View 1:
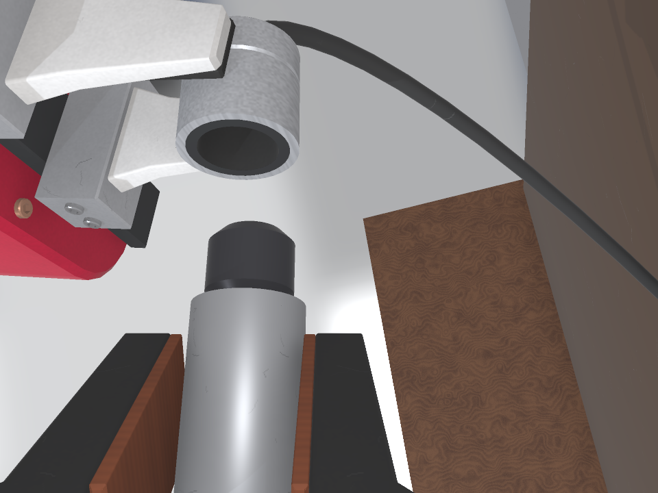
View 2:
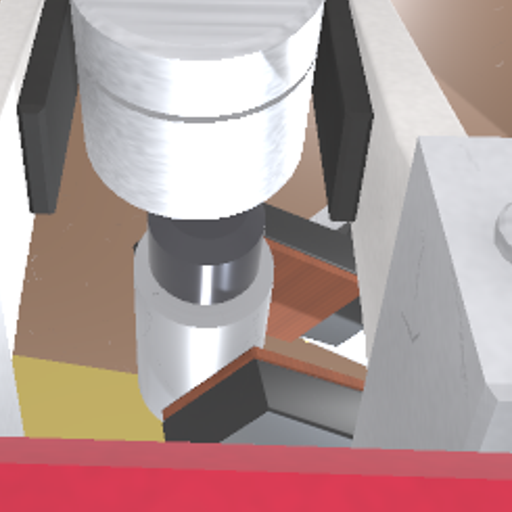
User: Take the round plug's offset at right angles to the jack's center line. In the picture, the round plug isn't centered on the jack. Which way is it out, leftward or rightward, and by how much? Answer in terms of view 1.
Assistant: Rightward, 3.5 mm
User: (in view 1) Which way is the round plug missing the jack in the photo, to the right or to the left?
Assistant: It's missing it to the right.
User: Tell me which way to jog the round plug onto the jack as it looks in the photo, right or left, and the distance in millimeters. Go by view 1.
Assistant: Left, 3.5 millimeters
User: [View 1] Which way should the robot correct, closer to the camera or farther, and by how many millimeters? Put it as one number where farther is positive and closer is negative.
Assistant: +3.3 mm
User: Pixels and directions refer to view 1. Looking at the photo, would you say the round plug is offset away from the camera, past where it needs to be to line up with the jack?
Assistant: No
